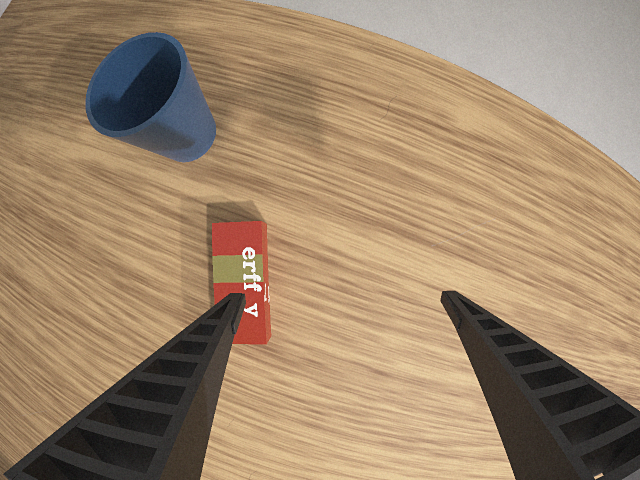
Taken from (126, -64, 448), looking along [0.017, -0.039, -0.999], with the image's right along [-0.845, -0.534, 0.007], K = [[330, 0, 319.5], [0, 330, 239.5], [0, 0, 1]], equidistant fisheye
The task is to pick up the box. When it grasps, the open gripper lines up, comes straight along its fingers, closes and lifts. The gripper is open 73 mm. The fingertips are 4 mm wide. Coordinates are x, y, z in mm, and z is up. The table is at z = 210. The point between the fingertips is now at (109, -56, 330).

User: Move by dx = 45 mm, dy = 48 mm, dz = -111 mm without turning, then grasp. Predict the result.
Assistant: It's held firmly, and lifts cleanly.

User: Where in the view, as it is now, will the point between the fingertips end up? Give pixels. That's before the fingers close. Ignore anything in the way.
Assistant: (242, 300)
